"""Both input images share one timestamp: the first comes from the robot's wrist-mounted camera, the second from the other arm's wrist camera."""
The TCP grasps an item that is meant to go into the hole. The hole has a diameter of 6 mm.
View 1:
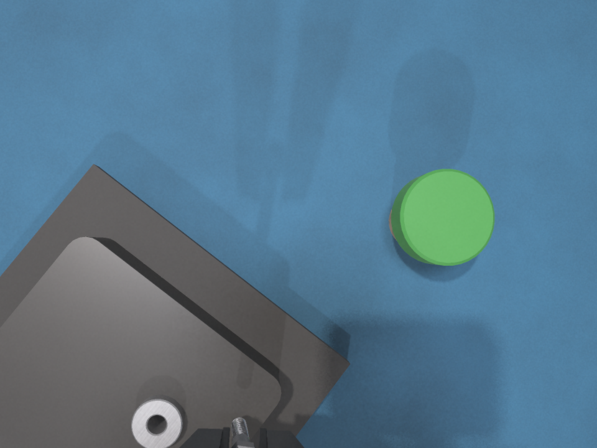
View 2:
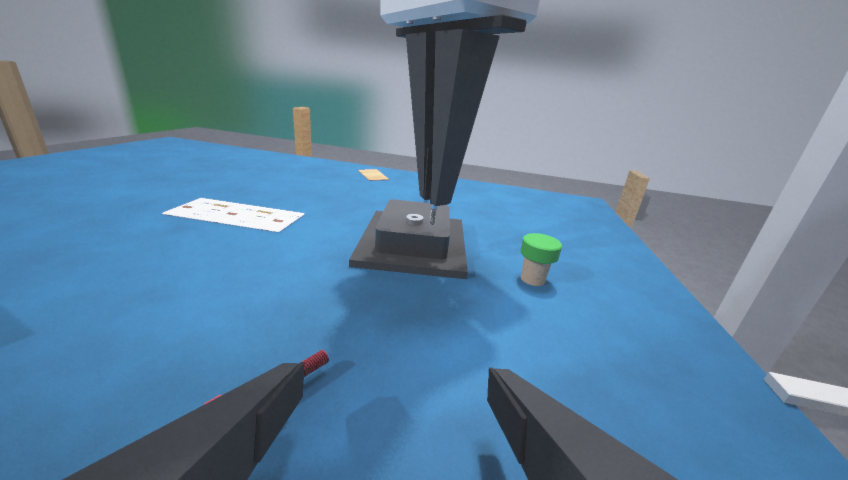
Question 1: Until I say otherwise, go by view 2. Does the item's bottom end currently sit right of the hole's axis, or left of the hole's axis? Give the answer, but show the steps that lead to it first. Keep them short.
Tip at (431, 223), hole at (414, 216)
Gap along the axis ≈ 3.3 mm
Pushed straight in, it lands at (431, 227)
Its miss has a component of 17.5 px right
Scale that way ≈ 1.11 px/mm
Offset = 17.5 / 1.11 = 15.8 mm
Final answer: right
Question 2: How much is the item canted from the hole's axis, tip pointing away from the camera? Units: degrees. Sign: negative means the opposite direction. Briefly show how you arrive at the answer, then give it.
If it were straight, the item would be seen about 68° from end-on
It's seen about 65° from end-on
Its back end leans 68 - 65 = 3° towards the camera, so its tip points away from the camera
Final answer: +3
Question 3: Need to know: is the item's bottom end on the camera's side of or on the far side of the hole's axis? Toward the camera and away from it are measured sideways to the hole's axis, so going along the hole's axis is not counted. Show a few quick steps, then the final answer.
View 2: tip at (431, 223), hole at (414, 216)
View 1: tip at (239, 425), hole at (156, 425)
Let g be the gap along the axis, d the offset away from view 2's camera, and s the offset to the right in view 2
s ≈ 15.8 mm
In view 2 it looks -4.6 mm out along the axis: 0.93 g + 0.36 d - 0.01 s = -4.6
In view 1 it looks 22.7 mm across the axis (right is positive): -0.99 d + 0.14 s = 22.7
Solving: g = 3.2 mm, d = -20.7 mm
Final answer: camera's side
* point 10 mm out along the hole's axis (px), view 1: (150, 436)
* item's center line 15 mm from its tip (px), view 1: (241, 442)
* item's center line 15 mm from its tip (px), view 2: (434, 207)
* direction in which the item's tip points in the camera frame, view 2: [-0.14, 0.88, 0.46]
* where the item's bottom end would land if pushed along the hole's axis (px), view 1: (239, 421)
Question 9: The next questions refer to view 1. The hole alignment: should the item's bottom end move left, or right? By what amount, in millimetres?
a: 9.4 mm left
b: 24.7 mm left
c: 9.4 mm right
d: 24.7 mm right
b
